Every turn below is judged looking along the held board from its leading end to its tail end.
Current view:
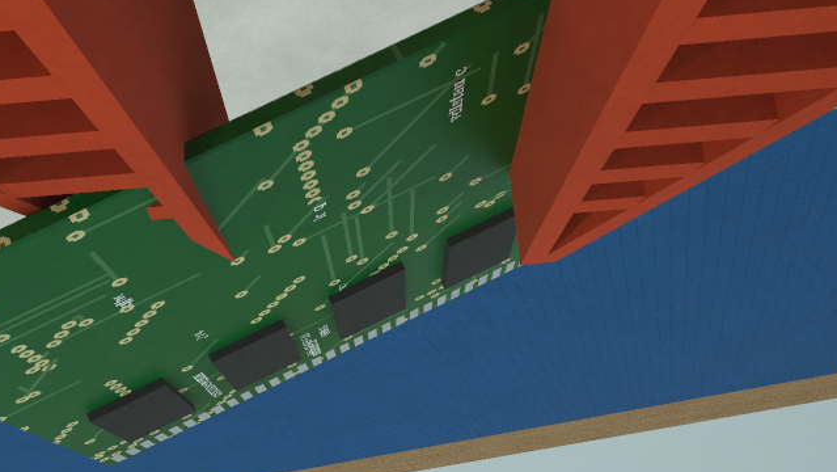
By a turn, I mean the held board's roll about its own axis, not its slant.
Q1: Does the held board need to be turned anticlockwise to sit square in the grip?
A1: Yes
